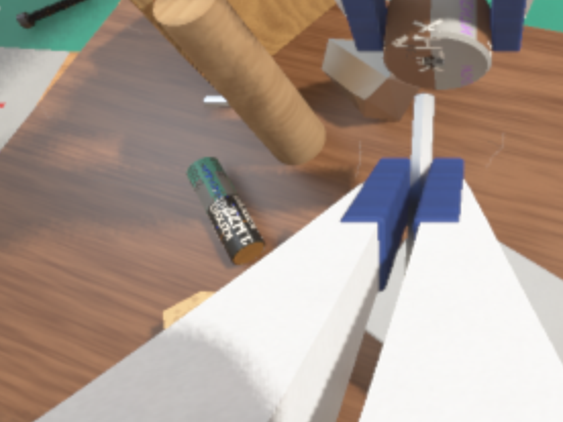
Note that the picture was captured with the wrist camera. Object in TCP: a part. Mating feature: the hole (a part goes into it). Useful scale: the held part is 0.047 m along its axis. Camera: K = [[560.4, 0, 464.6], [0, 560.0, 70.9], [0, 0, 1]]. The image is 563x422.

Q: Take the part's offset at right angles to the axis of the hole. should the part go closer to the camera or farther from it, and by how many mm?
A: closer to the camera, 2.6 mm
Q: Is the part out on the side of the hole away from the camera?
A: Yes
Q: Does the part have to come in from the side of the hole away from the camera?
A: Yes
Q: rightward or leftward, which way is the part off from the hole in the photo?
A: leftward
